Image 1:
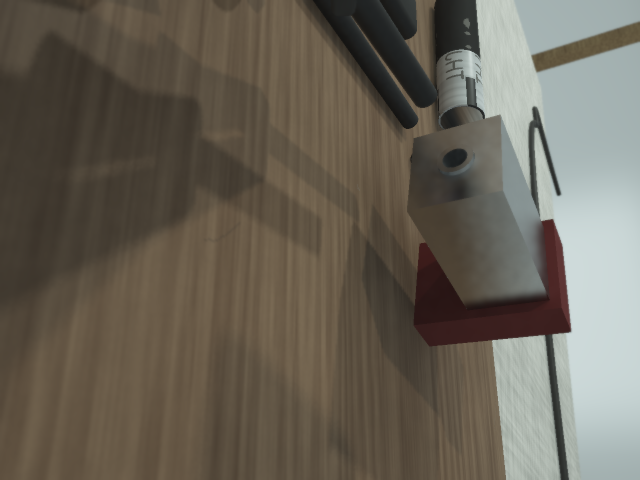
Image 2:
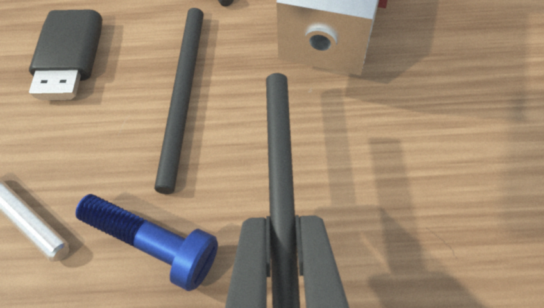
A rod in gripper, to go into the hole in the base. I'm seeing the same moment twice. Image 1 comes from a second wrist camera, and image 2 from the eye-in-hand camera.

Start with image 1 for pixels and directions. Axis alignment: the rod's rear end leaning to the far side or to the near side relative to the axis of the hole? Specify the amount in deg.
near side, 17°

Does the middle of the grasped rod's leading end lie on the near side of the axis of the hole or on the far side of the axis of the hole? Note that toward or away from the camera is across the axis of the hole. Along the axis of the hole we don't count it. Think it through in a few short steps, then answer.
Image 1: tip at (425, 97), hole at (454, 158)
Image 2: tip at (276, 78), hole at (320, 42)
Let g be the gap along the axis, d the offset away from image 1's camera, and s the offset to the right in image 1
s ≈ 0.0 mm
In image 1 it looks 15.6 mm out along the axis: 0.75 g + 0.66 d = 15.6
In image 2 it looks -8.3 mm across the axis (right is positive): -0.89 d - 0.45 s = -8.3
Solving: g = 12.6 mm, d = 9.3 mm
Final answer: far side

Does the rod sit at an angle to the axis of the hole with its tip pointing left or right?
right
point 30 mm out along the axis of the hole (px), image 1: (406, 58)
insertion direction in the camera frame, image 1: [0.48, 0.59, 0.65]
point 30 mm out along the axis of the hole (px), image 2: (292, 133)
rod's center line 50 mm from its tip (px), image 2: (284, 261)
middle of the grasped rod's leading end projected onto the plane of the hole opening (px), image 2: (288, 44)
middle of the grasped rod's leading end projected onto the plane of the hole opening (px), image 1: (444, 135)

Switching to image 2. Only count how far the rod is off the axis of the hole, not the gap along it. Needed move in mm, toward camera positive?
4.5 mm
